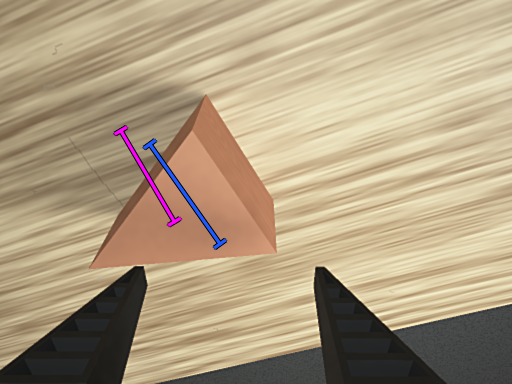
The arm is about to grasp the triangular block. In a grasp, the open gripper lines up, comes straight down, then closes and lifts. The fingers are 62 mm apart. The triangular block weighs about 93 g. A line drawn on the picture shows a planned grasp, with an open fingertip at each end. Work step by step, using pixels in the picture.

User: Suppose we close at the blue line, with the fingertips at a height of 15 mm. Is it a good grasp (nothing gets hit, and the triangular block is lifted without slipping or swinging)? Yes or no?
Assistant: Open fingertips: (149, 144) and (220, 243)
Way in: clear.
The fingers overlap it by 27 mm from their tips.
Width at the pads: 44 mm
Once gripped, the pads press on it about 25° from head-on.
Weight: about 93 g
Center of mass: (191, 196), 5 mm horizontally from the middle of where it's gripped
The pads can hold that.
Answer: Yes
